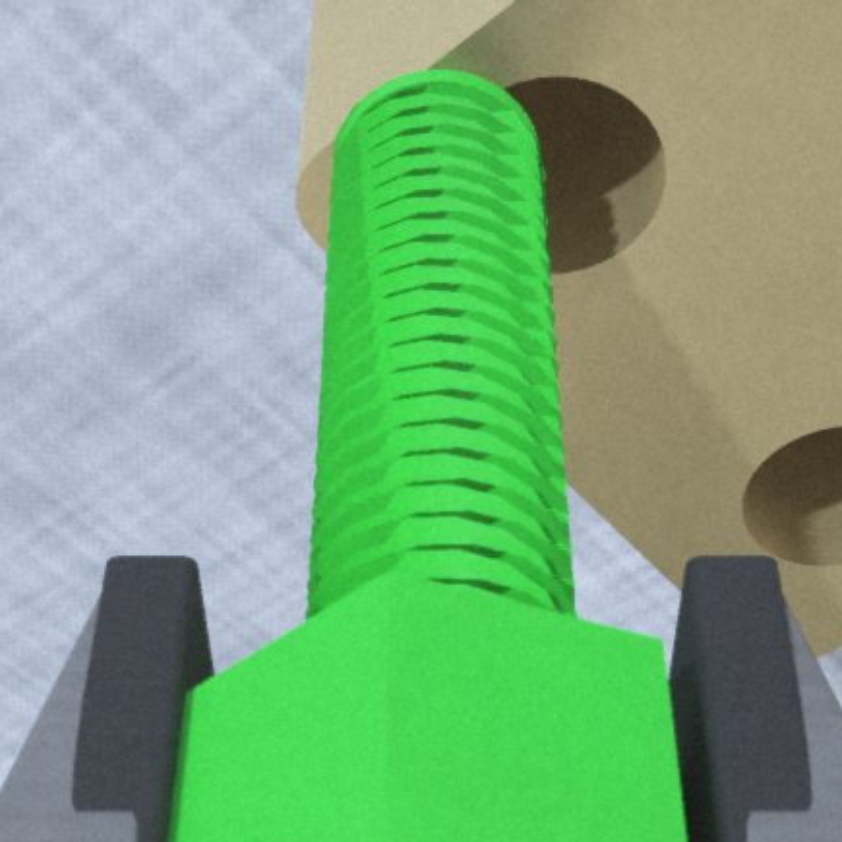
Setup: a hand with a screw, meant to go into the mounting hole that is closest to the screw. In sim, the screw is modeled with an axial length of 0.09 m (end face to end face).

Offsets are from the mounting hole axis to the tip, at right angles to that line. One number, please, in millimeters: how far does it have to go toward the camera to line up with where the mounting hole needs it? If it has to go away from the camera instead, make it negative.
-2.8 mm
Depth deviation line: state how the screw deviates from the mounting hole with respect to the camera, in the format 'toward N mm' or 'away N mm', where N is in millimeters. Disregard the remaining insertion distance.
toward 2.8 mm
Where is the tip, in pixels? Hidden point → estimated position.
[438, 160]
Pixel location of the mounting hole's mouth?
[552, 180]
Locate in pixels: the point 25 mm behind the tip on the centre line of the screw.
[439, 326]
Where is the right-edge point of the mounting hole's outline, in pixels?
[666, 174]
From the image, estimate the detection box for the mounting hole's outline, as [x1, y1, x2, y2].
[439, 76, 666, 274]
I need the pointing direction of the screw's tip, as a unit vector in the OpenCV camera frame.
[0.00, -0.76, 0.65]
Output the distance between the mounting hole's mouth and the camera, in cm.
17.4 cm
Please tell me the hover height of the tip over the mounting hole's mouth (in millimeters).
0.2 mm
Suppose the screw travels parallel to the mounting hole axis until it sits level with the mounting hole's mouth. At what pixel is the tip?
[438, 159]
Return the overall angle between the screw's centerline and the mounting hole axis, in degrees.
0 degrees
